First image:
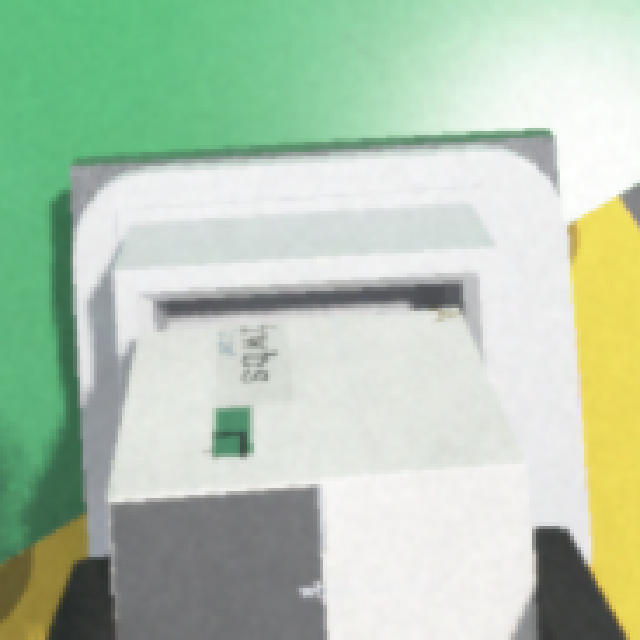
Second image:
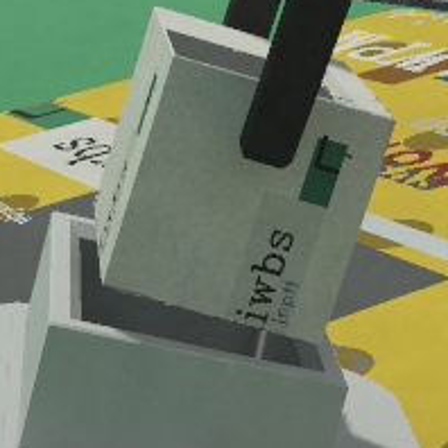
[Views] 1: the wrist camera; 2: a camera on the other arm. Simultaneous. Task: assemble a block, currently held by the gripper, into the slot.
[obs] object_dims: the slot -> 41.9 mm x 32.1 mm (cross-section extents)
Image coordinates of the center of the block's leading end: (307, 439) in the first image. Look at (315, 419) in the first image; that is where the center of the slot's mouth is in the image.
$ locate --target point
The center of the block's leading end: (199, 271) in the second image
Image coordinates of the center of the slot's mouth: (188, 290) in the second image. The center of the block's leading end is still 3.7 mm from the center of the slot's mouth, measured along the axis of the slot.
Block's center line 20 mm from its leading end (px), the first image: (318, 546)
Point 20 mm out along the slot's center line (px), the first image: (323, 510)
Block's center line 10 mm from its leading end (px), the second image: (219, 208)
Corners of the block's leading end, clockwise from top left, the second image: (92, 205), (281, 257), (320, 345), (101, 287)
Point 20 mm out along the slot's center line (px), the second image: (222, 164)
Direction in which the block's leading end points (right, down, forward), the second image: [-0.30, 0.94, 0.19]
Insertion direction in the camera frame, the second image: [-0.25, 0.94, 0.22]
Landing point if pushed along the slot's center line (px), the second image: (192, 294)
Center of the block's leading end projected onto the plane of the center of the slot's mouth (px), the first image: (306, 424)
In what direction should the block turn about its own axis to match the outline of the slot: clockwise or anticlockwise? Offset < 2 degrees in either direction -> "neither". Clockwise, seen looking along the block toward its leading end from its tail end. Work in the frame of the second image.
neither
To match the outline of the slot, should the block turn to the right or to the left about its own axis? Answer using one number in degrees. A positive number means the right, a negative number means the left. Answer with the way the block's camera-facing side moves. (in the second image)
-0.4
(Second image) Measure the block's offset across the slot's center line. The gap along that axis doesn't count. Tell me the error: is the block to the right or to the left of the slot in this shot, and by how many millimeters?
To the right, 0.8 millimeters
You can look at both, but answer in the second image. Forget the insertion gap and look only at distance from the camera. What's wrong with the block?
Too close to the camera.
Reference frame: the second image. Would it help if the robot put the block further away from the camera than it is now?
Yes
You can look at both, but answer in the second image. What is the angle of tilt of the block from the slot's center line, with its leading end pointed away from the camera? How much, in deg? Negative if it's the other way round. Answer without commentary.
-1.8
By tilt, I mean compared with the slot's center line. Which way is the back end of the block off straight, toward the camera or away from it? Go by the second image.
Away from the camera, by 1.8°.
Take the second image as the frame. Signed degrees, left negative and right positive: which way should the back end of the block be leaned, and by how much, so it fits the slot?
-2.9°
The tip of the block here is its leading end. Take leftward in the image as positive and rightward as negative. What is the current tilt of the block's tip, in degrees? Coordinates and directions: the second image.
2.9°
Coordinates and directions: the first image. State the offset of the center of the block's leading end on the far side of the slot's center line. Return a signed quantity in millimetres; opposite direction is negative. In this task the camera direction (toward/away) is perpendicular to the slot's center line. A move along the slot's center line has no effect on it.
0.6
